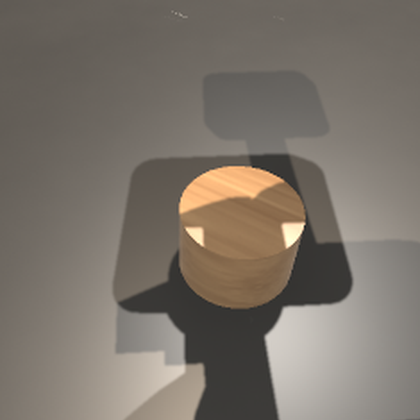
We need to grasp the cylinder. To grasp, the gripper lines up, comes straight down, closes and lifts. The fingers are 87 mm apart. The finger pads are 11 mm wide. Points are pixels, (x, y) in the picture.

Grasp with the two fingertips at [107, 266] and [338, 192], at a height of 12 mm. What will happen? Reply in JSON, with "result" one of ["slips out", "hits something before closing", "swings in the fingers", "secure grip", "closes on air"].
{"result": "secure grip"}
